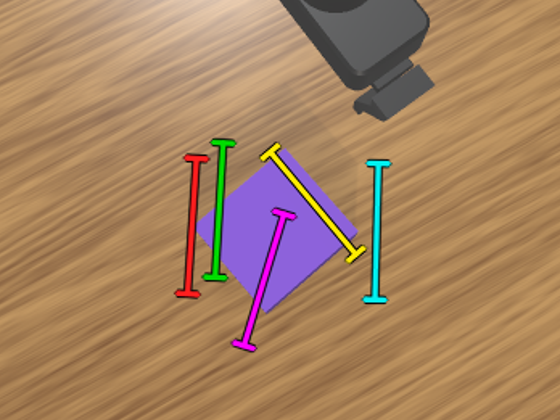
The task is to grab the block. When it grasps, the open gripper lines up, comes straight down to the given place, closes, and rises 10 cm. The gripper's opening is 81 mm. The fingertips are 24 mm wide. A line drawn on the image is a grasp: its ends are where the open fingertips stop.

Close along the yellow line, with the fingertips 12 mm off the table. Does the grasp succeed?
Yes.
